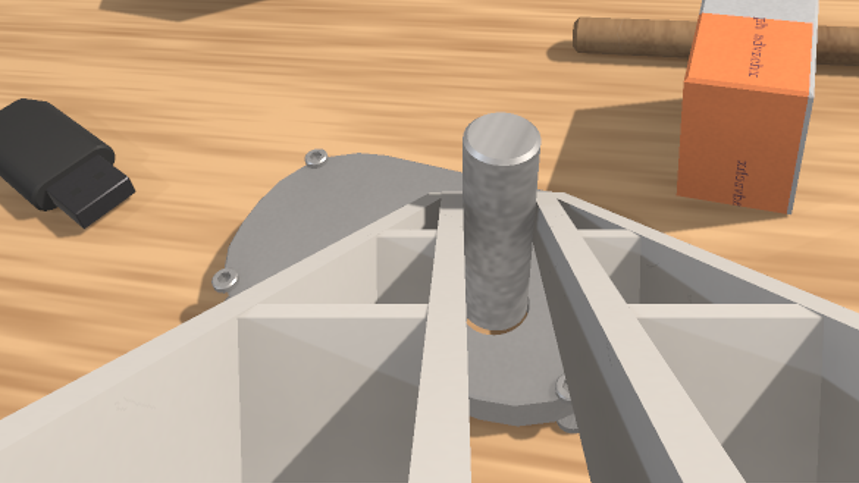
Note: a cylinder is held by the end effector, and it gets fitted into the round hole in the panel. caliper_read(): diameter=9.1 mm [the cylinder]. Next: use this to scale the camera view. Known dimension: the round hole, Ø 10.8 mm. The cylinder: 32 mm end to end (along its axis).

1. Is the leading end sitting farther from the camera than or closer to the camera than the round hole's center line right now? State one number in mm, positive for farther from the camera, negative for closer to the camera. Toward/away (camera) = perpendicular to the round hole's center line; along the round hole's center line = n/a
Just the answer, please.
-9

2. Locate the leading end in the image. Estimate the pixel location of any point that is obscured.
(494, 304)

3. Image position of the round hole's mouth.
(495, 305)

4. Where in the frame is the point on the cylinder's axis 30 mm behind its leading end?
(501, 147)

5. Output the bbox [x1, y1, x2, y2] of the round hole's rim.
[460, 277, 529, 335]

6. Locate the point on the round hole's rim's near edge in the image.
(499, 334)

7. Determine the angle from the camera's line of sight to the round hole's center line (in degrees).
36.1 degrees

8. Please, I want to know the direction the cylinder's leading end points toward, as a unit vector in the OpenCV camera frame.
[0.00, 0.79, 0.62]

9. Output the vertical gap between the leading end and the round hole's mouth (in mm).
12 mm

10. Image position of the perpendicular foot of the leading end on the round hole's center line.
(487, 256)

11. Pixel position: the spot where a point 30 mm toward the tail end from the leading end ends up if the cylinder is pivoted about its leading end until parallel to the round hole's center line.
(471, 150)

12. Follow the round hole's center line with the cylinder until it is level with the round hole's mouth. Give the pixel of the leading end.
(502, 353)
